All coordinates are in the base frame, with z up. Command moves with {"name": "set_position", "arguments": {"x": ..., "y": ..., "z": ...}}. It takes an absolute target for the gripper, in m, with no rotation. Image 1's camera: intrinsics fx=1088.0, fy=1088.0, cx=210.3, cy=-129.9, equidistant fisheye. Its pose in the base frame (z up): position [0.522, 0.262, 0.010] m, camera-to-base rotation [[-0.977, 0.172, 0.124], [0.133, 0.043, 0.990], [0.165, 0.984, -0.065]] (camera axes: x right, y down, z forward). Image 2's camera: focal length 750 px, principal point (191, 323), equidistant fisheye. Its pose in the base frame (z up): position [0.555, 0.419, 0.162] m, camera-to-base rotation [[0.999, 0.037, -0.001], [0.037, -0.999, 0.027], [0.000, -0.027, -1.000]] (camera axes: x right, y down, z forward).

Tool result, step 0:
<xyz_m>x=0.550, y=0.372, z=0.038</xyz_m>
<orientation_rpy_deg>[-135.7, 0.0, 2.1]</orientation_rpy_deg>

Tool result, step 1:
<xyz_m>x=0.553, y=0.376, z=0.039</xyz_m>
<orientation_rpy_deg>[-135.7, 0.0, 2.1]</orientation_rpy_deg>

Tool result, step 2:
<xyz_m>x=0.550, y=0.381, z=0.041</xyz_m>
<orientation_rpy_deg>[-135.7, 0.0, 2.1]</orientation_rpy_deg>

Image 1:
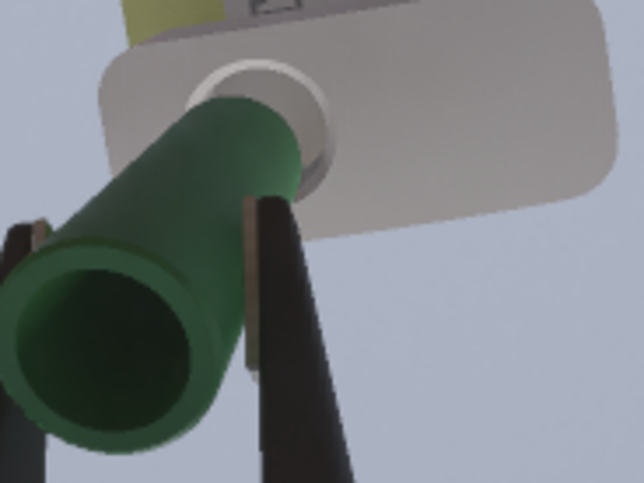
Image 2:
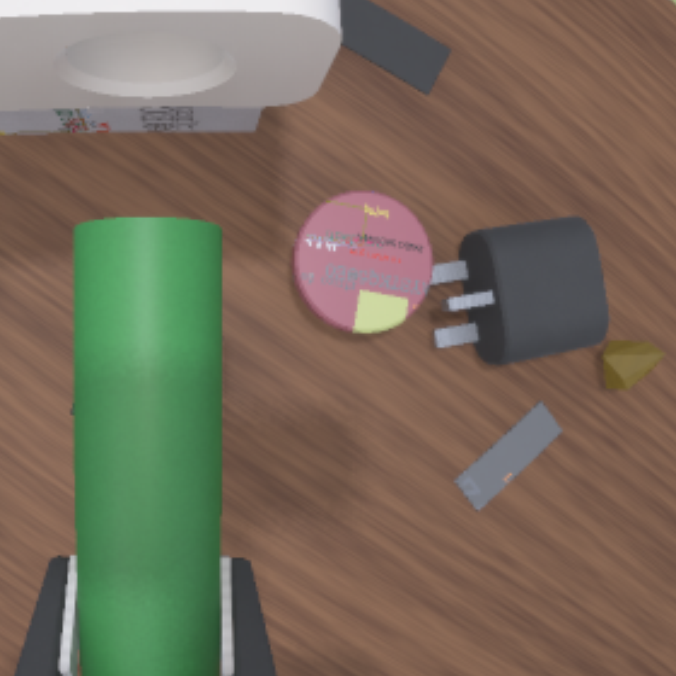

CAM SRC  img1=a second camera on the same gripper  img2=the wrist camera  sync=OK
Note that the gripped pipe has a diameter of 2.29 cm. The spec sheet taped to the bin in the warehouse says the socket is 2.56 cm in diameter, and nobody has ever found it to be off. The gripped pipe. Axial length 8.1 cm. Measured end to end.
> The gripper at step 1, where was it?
x=0.553, y=0.376, z=0.039
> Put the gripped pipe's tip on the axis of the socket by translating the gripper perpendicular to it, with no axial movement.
{"name": "set_position", "arguments": {"x": 0.549, "y": 0.381, "z": 0.042}}
